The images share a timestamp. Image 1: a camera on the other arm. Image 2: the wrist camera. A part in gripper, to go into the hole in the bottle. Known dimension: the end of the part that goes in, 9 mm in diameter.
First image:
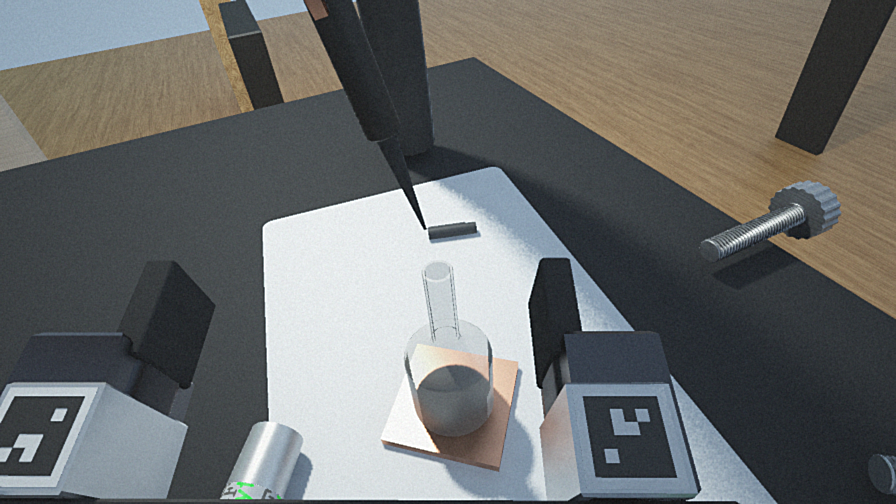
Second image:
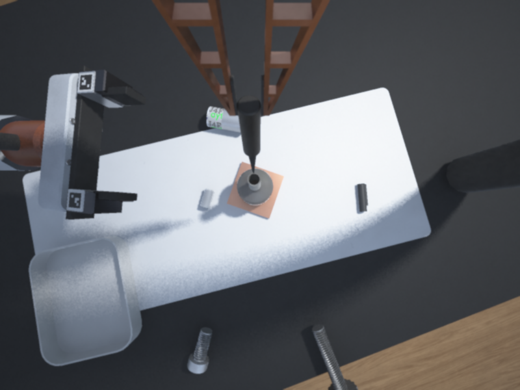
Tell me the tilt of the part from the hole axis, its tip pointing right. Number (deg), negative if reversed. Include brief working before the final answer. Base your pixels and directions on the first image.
Tip at (425, 229)
50 mm back along its center line: (386, 137)
If it were straight, that would be at (411, 132)
The difference has a component of 25.8 px left
At about 2.48 px/mm, that's 25.8 / 2.48 = 10.4 mm
Its upper end leans asin(10.4 / 50) = 12° that way, so its tip points right
=> 12
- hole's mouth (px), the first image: (437, 270)
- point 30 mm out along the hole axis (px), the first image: (431, 224)
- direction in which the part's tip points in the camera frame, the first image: [0.29, 0.72, 0.64]
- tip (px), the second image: (253, 172)
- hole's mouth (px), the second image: (254, 179)
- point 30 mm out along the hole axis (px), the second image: (253, 175)
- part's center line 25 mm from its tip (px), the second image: (252, 162)
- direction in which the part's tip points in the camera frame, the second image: [0.00, 0.29, 0.96]
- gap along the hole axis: 27.8 mm
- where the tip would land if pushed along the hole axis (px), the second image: (254, 176)
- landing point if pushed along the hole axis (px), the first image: (431, 271)
